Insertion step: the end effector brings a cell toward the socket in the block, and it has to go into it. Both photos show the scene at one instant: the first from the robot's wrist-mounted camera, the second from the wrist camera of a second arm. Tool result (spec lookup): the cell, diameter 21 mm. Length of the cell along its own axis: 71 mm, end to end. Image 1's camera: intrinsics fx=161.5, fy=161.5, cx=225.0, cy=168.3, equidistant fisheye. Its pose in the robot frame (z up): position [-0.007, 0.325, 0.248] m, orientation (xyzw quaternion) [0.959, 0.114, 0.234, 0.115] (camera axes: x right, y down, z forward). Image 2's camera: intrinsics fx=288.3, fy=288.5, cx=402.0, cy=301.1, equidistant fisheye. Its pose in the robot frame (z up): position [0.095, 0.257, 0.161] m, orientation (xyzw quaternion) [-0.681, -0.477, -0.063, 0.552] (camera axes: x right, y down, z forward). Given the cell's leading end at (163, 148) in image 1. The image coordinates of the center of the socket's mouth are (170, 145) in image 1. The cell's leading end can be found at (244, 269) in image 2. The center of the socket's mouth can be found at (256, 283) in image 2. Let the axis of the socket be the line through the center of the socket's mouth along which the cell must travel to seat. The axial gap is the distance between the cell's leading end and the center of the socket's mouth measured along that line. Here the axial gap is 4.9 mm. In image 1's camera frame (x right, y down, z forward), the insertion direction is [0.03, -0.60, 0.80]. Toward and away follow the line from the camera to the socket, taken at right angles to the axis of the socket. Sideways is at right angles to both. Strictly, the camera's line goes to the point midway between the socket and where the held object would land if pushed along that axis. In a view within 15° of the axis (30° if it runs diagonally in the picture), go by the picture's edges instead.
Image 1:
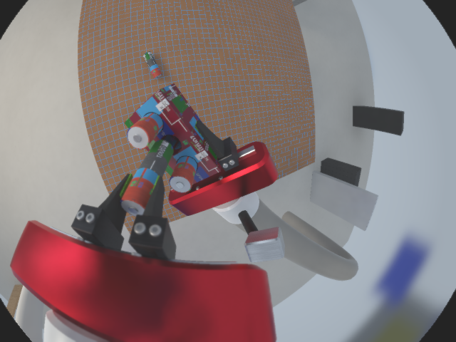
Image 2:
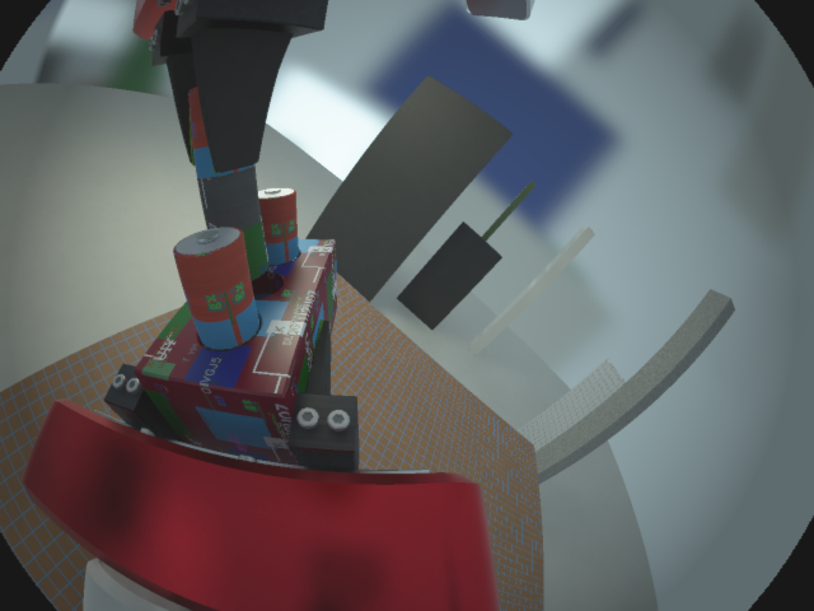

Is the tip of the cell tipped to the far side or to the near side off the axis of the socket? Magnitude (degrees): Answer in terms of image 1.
3° to the near side

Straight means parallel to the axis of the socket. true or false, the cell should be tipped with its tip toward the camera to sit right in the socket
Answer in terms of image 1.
false

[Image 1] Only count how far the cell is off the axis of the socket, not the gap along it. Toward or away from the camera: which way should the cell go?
Toward the camera

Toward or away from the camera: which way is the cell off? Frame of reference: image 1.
Away from the camera

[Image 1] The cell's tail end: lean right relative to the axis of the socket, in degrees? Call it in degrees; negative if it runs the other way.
3
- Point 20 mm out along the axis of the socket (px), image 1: (163, 156)
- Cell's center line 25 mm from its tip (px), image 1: (154, 165)
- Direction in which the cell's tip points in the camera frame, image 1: [0.02, -0.65, 0.76]
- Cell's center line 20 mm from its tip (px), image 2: (234, 223)
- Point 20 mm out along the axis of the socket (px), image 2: (249, 235)
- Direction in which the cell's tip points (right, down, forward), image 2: [-0.07, 0.80, 0.60]
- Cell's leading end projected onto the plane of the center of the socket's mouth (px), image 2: (246, 280)
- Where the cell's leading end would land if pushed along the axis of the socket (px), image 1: (165, 146)
